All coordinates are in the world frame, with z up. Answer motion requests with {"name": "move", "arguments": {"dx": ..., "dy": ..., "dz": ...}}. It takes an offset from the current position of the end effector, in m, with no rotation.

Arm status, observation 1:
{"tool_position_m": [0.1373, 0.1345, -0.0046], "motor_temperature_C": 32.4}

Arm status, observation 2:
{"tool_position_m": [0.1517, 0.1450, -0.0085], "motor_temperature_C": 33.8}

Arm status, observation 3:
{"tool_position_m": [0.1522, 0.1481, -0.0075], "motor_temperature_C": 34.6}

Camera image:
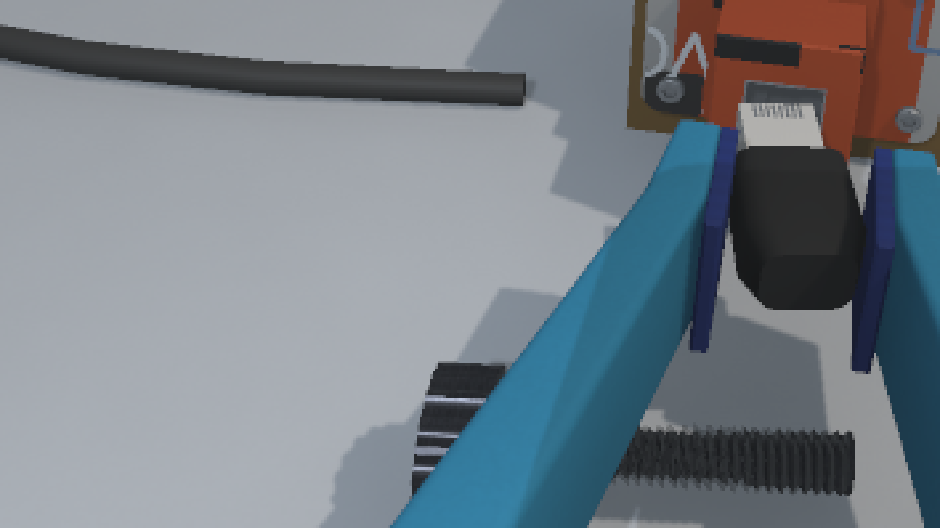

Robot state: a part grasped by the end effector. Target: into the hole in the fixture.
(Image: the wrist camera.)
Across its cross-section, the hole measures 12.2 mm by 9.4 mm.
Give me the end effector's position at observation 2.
[0.1517, 0.1450, -0.0085]
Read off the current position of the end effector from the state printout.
[0.1522, 0.1481, -0.0075]
